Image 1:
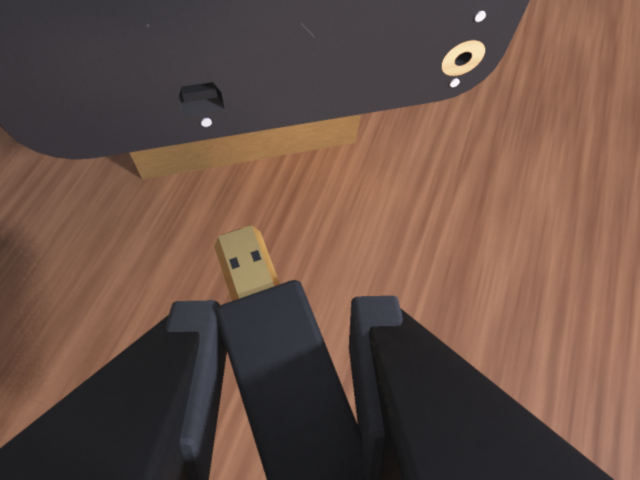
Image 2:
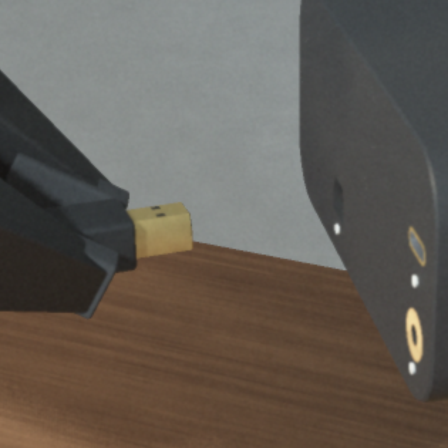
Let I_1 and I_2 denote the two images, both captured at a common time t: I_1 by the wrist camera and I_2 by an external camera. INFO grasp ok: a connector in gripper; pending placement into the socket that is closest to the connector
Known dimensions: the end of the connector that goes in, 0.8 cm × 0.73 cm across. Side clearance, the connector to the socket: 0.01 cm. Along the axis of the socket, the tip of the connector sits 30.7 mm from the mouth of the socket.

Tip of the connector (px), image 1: [237, 239]
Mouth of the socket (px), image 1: [200, 98]
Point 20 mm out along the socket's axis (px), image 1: [216, 184]
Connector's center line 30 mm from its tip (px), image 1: [299, 414]
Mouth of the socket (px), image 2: [338, 199]
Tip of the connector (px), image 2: [186, 224]
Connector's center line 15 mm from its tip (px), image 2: [112, 235]
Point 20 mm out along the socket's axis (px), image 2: [238, 208]
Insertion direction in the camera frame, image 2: [0.99, -0.09, 0.07]
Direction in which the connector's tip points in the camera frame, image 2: [0.97, -0.14, 0.19]
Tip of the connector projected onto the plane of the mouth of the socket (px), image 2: [340, 210]
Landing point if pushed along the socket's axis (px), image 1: [210, 103]

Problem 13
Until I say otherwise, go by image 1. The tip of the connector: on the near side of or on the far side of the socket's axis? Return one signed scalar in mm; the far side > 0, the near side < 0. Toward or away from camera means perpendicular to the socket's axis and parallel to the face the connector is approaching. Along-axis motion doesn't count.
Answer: +2

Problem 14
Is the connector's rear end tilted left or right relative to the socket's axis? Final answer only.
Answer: Right

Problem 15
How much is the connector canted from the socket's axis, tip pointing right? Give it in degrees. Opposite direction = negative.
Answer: -7

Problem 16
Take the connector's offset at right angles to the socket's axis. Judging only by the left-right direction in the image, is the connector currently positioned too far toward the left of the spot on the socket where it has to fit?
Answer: No

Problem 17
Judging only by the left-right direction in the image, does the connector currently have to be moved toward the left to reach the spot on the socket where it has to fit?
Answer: Yes

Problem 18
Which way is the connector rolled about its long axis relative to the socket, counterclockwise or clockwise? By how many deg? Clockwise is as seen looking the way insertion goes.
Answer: Counterclockwise, 1°

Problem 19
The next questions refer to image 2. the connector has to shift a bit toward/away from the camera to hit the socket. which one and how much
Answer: away, 1 mm

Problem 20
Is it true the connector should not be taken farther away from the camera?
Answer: No

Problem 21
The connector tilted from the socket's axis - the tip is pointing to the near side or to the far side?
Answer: Far side
